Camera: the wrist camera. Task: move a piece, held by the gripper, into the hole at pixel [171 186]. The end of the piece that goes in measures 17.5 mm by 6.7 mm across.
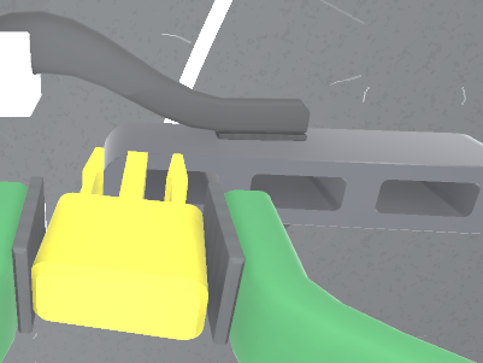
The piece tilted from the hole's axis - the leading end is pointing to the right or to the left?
Right
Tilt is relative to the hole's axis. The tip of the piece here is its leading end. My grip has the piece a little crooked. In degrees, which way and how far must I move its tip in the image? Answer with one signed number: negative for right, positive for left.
6°
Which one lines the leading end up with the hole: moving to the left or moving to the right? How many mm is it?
Right, 6.0 mm
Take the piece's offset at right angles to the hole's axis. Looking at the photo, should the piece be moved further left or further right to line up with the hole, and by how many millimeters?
Further right, 6.0 mm
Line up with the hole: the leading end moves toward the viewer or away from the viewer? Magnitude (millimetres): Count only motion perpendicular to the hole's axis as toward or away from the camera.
Away, 9.5 mm
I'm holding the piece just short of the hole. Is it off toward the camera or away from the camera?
It's off toward the camera.
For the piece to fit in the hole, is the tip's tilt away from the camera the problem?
No
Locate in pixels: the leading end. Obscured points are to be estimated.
[137, 166]
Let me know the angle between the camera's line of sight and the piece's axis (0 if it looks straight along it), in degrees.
28 degrees
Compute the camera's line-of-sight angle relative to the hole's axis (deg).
27 degrees
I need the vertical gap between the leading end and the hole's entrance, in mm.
9.2 mm
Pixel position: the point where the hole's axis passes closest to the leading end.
[176, 208]
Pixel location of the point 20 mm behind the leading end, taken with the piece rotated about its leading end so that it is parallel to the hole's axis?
[140, 222]
